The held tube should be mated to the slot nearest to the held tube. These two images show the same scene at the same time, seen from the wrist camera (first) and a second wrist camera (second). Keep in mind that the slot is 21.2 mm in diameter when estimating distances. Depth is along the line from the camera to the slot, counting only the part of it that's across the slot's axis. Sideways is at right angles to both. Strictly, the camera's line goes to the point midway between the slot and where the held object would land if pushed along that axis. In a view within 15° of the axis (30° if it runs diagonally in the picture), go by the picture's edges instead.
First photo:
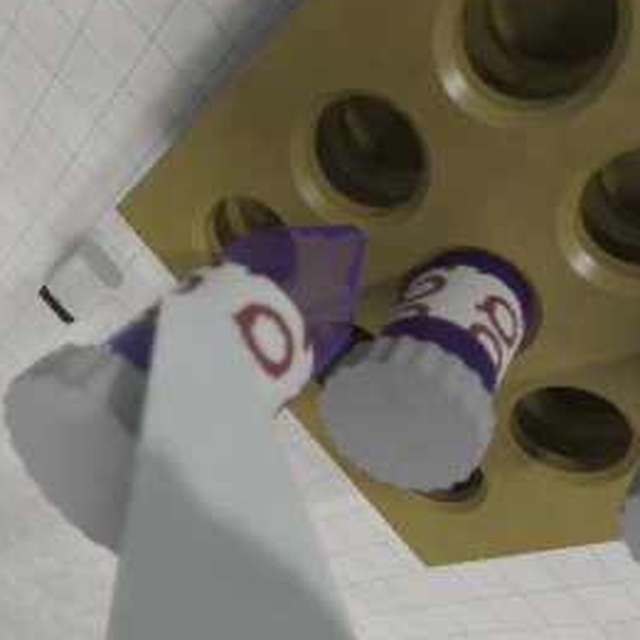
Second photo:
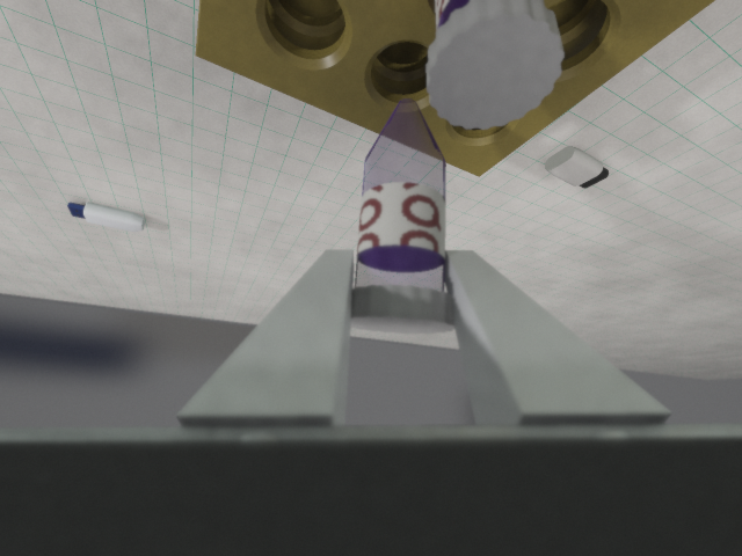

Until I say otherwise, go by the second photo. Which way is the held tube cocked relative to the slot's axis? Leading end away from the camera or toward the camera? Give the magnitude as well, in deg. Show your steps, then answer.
Leading end at (407, 105)
50 mm back along its center line: (399, 285)
If it were straight, that would be at (408, 279)
The difference has a component of 7.5 px away from the camera
At about 1.55 px/mm, that's 7.5 / 1.55 = 4.8 mm
Its back end leans asin(4.8 / 50) = 6° that way, so its leading end points toward the camera
Final answer: 6° toward
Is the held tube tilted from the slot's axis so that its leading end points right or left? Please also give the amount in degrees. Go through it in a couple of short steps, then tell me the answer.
Leading end at (407, 105)
50 mm back along its center line: (399, 285)
If it were straight, that would be at (408, 279)
The difference has a component of 9.5 px left
At about 4.46 px/mm, that's 9.5 / 4.46 = 2.1 mm
Its back end leans asin(2.1 / 50) = 2° that way, so its leading end points right
Final answer: 2° right
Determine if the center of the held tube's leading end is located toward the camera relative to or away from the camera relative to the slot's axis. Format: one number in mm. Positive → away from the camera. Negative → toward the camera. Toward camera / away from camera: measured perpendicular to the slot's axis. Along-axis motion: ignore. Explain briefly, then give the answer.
The second photo: leading end at (407, 105), slot at (405, 80)
The first photo: leading end at (351, 240), slot at (356, 165)
Let g be the gap along the axis, d the offset away from the second photo's camera, and s the offset to the right in the second photo
s ≈ 0.6 mm
In the second photo it looks 6.0 mm out along the axis: 0.64 g + 0.77 d = 6.0
In the first photo it looks 6.9 mm across the axis (right is positive): -0.92 d + 0.4 s = 6.9
Solving: g = 18.1 mm, d = -7.2 mm
Final answer: -7.2
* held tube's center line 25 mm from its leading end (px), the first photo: (260, 320)
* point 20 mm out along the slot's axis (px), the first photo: (303, 224)
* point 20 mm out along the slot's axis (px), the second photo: (405, 131)
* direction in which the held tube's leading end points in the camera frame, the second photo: [0.06, -0.96, 0.27]
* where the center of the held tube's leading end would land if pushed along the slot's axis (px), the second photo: (407, 57)
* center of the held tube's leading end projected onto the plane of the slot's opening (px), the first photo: (395, 185)
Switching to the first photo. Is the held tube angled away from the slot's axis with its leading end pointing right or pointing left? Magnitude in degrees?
6° right
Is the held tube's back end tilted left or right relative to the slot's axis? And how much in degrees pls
6° left
